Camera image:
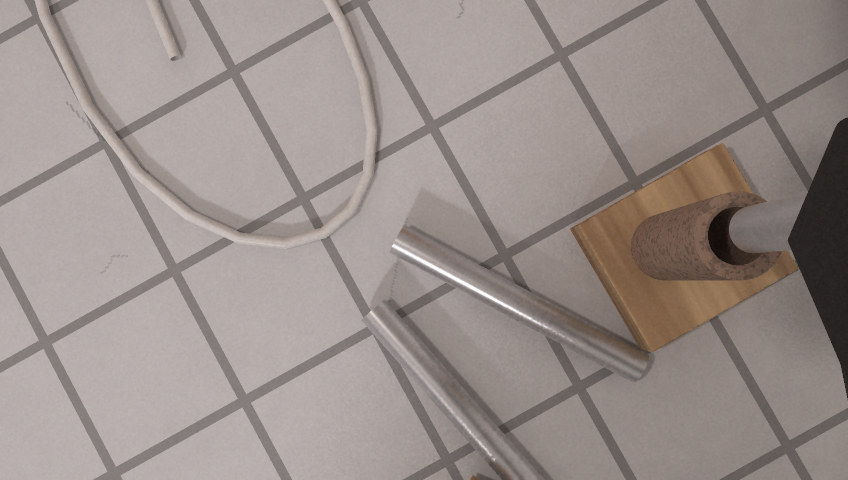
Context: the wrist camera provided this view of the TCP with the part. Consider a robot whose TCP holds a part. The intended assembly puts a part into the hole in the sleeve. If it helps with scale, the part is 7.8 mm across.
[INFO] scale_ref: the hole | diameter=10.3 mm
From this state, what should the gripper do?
It's lined up and straight, so slide it straight in.
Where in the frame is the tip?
(752, 229)
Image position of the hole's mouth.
(739, 235)
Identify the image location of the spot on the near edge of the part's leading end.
(729, 233)
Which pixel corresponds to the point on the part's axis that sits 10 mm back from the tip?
(778, 225)
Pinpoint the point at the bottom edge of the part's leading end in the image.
(757, 252)
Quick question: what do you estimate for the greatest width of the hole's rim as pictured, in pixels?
60 px
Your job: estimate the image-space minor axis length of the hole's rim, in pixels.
58 px
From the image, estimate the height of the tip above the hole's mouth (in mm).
9 mm
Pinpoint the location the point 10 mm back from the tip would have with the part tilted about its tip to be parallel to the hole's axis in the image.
(778, 225)
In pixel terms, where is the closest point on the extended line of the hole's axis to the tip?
(758, 232)
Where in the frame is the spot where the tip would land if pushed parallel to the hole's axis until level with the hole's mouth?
(733, 232)
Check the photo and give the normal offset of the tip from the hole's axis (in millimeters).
1 mm
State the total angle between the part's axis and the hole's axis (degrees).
0°
